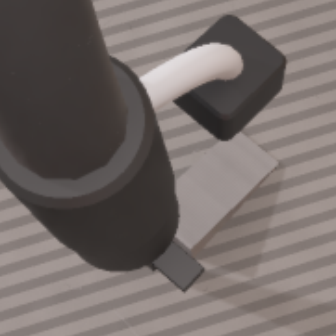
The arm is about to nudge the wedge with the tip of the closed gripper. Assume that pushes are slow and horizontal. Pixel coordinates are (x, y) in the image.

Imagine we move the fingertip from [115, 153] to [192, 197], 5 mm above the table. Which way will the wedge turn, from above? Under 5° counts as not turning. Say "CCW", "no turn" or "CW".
no turn
